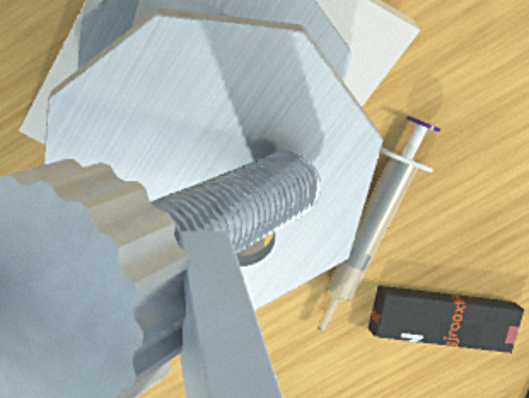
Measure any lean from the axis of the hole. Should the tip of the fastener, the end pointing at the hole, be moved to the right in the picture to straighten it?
No

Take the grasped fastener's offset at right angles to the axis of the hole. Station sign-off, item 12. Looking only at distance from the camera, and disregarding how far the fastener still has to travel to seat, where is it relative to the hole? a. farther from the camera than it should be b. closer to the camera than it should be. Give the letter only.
b

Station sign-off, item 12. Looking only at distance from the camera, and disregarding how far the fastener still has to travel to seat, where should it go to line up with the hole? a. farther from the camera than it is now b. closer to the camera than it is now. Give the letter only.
a

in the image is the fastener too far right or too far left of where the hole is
too far right

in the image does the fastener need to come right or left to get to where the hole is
left

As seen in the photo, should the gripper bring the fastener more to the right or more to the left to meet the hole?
It should bring it more to the left.

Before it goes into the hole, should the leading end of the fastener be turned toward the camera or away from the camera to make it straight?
toward

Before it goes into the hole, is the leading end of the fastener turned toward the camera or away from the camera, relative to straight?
away

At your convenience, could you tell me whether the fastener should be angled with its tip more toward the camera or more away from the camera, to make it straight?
Toward
